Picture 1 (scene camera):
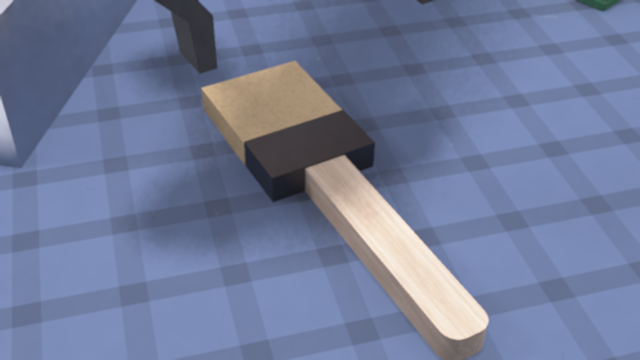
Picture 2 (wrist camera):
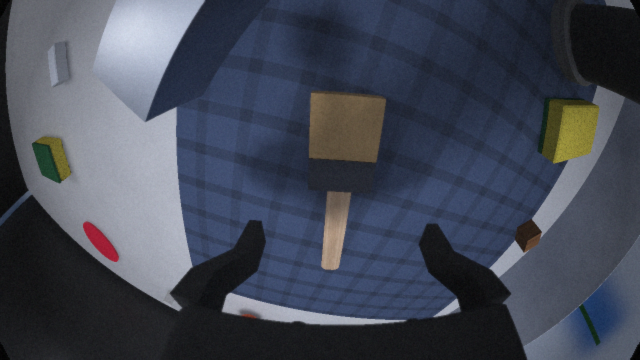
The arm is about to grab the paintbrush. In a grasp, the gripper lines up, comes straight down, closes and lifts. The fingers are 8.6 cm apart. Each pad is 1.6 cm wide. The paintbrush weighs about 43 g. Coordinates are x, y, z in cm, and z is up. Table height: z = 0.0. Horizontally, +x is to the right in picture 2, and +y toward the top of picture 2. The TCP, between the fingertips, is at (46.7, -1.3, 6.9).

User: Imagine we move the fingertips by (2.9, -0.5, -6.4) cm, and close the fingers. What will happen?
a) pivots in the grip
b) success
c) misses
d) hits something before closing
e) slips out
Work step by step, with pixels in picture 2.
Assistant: Open fingertips: (322, 179) and (427, 182)
Their height above the table: 0.5 cm
Way in: a finger hits the paintbrush at (322, 175).
Answer: d

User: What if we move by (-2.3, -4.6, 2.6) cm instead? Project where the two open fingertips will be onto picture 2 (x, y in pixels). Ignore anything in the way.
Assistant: (234, 308) and (374, 318)

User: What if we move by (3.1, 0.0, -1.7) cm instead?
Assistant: (323, 213) and (455, 213)

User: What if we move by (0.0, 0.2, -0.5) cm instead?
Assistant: (265, 222) and (420, 225)

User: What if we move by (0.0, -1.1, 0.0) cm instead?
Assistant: (267, 245) and (416, 248)

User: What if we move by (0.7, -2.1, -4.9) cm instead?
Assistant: (293, 206) and (404, 209)

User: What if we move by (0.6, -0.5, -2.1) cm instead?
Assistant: (283, 215) and (419, 217)

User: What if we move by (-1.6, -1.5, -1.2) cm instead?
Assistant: (247, 233) and (385, 238)

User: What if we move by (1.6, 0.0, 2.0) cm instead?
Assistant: (287, 264) and (459, 259)
